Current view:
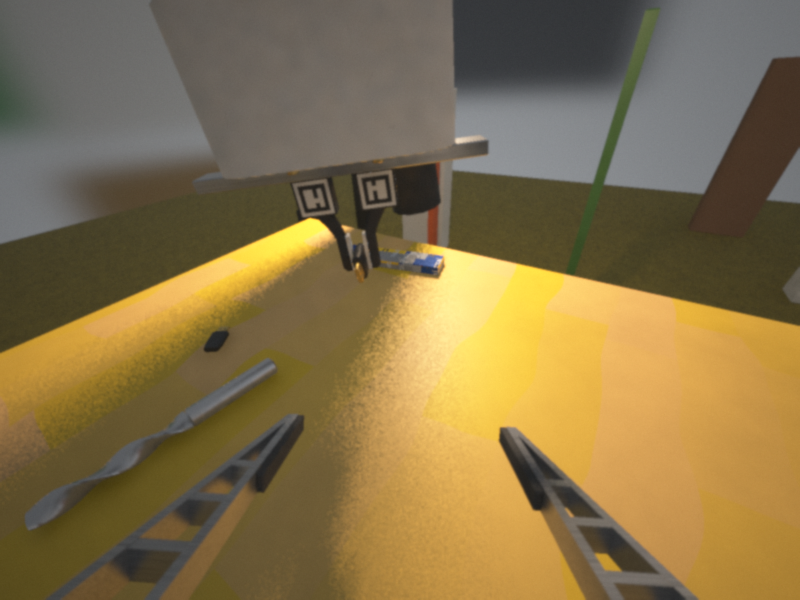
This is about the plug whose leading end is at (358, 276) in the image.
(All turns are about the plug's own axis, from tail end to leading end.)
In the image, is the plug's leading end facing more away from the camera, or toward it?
toward

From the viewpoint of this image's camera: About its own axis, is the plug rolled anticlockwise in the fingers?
yes

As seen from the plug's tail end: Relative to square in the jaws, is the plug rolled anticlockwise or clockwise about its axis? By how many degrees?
clockwise, 8°
